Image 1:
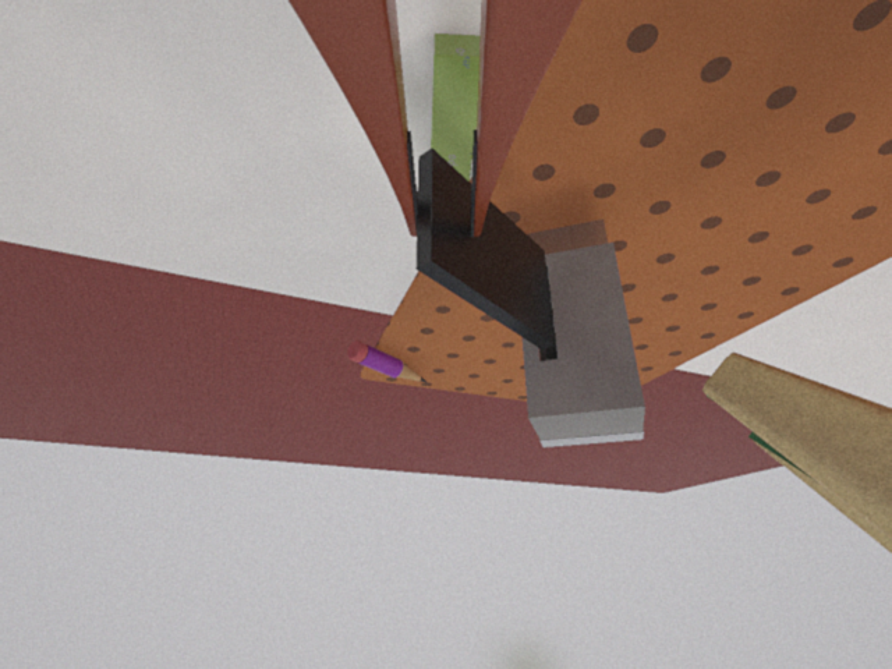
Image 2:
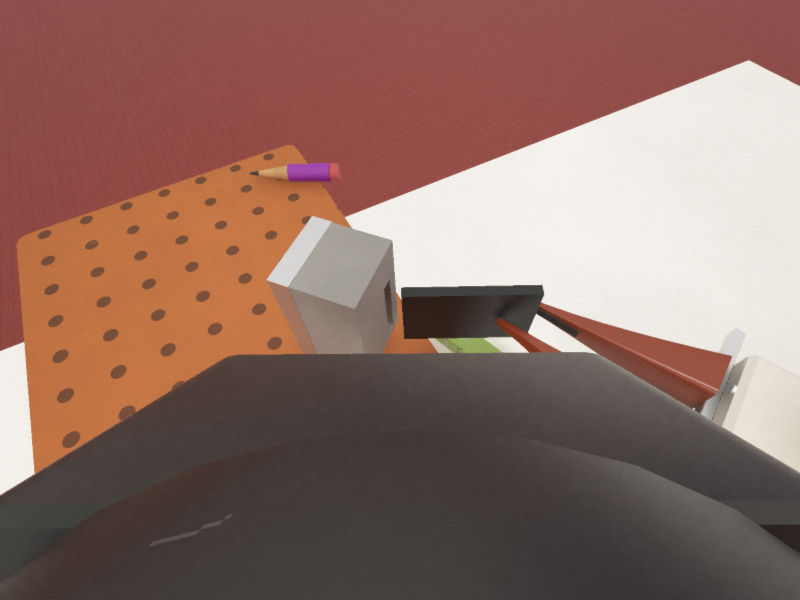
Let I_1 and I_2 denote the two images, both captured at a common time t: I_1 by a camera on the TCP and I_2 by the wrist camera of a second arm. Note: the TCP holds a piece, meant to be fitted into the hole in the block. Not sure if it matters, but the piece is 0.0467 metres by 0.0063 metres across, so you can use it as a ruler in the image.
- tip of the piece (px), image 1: (543, 298)
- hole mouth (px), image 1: (543, 310)
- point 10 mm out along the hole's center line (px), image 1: (540, 299)
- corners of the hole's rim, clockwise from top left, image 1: (531, 267), (547, 264), (557, 358), (540, 360)
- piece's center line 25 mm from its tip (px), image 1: (511, 273)
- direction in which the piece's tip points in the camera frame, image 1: [0.64, 0.35, 0.69]
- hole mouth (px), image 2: (389, 308)
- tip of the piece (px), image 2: (402, 315)
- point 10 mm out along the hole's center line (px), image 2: (405, 313)
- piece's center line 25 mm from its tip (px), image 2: (445, 314)
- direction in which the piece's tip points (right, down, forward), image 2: [-1.00, 0.02, 0.01]
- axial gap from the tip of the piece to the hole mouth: 8.9 mm
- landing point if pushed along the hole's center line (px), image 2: (388, 310)
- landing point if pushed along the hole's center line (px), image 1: (546, 308)
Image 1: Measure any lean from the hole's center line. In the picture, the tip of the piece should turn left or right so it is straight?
left
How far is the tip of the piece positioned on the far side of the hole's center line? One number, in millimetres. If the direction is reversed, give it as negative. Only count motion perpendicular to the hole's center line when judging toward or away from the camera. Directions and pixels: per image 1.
+0.7
